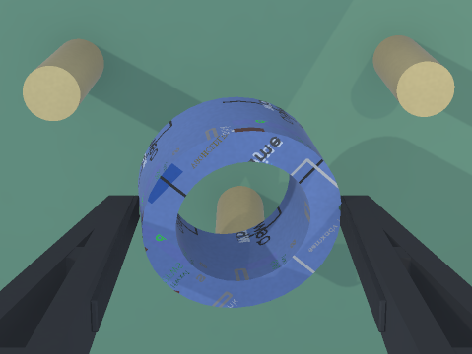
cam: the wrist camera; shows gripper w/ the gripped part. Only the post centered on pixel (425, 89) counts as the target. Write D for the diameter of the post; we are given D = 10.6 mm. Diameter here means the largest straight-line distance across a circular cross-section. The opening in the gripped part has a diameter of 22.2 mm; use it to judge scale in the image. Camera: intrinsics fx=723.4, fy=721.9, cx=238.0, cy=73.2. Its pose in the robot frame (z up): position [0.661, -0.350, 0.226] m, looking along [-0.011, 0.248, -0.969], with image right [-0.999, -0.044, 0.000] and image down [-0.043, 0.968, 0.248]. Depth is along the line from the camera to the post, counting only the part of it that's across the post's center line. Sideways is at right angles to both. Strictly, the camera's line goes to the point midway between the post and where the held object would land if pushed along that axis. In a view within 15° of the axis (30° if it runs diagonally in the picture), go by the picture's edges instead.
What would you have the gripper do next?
Swing the gripped part's back end 7° left and 9° towards the camera, pivoting on its leading end. Move the gripped part 39.0 mm right. Then slide it straight on.

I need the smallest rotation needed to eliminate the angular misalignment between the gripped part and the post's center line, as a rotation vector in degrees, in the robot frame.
[5, 10, 0]

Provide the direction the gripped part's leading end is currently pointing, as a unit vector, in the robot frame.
[0.18, -0.09, -0.98]

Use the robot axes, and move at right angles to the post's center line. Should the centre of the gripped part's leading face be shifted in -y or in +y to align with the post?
-y

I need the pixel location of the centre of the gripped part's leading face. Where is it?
[229, 180]

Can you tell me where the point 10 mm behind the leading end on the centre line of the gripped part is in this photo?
[239, 209]

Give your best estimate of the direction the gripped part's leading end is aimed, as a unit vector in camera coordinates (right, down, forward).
[-0.18, -0.34, 0.92]

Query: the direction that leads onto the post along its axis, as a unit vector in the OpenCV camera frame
[0.00, -0.25, 0.97]

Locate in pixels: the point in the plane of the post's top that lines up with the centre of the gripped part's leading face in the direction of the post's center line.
[229, 169]
